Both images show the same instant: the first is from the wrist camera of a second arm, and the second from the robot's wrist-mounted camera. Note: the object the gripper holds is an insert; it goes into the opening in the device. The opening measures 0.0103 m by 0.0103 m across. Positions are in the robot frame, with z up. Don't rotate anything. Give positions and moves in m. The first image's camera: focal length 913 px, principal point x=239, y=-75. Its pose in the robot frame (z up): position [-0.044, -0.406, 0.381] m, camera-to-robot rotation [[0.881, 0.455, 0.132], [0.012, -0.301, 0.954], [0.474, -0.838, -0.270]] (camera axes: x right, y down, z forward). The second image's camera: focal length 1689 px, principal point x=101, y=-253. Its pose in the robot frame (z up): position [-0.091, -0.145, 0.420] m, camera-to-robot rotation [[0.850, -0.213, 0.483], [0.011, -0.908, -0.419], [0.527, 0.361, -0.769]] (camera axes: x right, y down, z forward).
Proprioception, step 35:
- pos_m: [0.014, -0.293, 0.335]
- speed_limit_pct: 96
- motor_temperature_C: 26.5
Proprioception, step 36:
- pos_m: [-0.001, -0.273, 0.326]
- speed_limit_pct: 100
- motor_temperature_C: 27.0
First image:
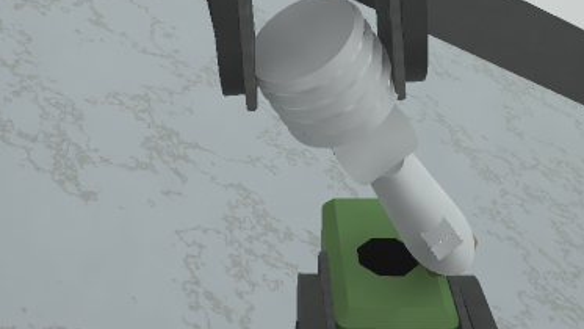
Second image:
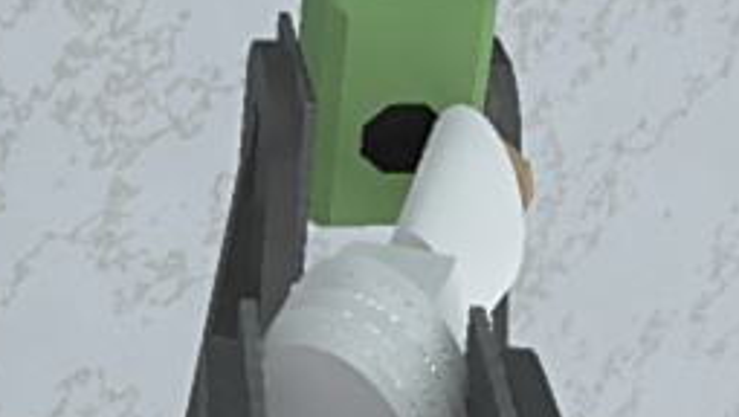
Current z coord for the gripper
0.326 m

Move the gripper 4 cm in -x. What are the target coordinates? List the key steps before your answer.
Now at [-0.001, -0.273, 0.326]
Move by [-0.040, 0.000, 0.000]
x: -0.001 - 0.040 = -0.041
y: -0.273 + 0.000 = -0.273
z: 0.326 + 0.000 = 0.326
Answer: [-0.041, -0.273, 0.326]
